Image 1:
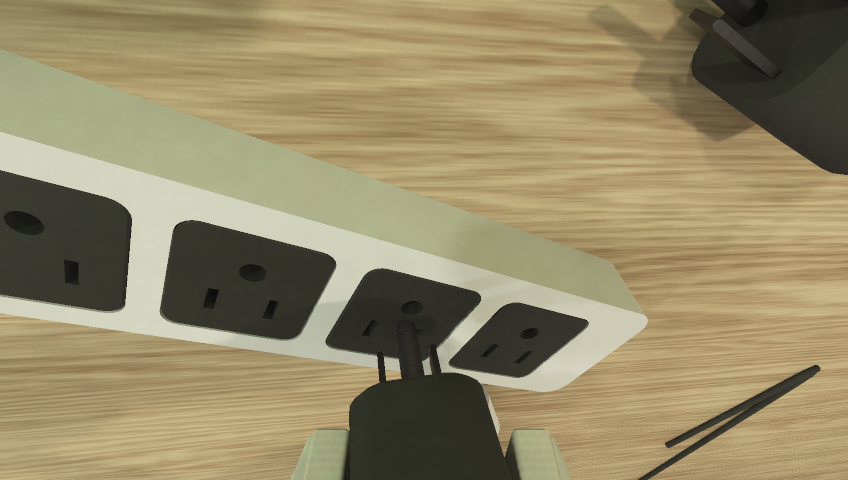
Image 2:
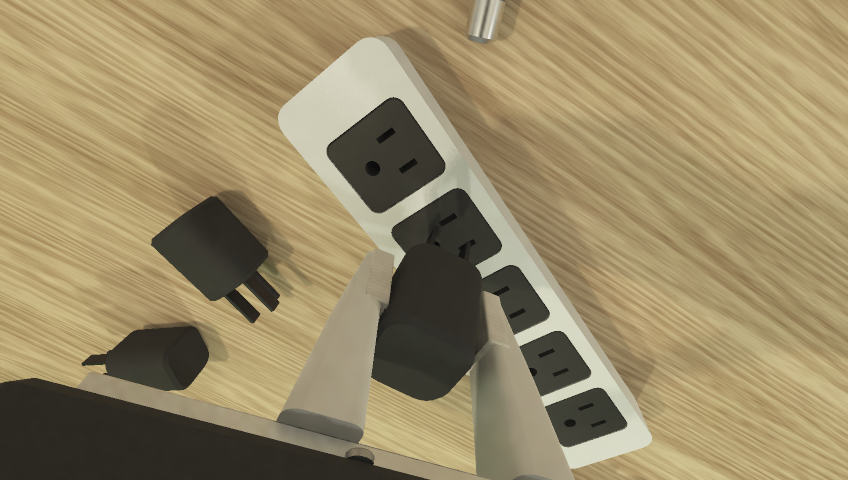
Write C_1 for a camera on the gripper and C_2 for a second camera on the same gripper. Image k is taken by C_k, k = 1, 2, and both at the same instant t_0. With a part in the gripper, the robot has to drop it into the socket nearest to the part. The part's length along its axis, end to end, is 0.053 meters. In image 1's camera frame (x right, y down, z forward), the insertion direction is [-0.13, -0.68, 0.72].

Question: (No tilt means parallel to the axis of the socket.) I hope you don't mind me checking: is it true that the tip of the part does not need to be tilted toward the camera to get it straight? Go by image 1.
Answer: No
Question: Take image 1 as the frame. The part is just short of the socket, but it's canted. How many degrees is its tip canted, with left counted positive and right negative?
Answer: +2°
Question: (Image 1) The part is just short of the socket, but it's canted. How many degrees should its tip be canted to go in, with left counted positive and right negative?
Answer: -2°
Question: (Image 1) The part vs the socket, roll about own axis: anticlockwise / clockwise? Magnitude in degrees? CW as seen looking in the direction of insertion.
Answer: anticlockwise, 28°
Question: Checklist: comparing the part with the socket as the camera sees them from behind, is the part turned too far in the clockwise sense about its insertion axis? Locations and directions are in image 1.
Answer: No
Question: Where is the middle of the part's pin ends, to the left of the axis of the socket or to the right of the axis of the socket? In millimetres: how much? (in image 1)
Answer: right, 0.5 mm
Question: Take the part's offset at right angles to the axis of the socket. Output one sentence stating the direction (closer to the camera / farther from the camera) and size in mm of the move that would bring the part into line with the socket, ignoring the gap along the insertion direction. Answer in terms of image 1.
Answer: Move it 1.2 mm farther from the camera.
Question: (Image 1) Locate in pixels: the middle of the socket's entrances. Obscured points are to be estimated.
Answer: (401, 321)
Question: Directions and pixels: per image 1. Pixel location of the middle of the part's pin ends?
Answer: (405, 341)
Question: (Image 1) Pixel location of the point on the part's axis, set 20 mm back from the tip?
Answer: (418, 420)
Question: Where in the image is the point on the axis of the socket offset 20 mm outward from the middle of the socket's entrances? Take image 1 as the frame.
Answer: (409, 397)
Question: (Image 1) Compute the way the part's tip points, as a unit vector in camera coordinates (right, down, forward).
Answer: [-0.16, -0.59, 0.79]
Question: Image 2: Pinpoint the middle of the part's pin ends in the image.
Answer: (442, 250)
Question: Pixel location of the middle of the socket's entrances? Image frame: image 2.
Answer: (446, 239)
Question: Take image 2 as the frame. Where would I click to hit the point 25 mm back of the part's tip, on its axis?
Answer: (431, 294)
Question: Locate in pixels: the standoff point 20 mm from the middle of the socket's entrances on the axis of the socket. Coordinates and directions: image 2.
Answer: (443, 267)
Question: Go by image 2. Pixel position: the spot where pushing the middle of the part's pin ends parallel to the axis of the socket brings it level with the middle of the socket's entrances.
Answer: (443, 241)
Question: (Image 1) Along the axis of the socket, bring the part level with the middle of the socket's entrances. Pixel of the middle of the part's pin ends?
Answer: (403, 318)
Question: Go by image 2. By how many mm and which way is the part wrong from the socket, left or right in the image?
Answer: 0.8 mm left
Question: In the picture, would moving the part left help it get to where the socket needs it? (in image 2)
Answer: No
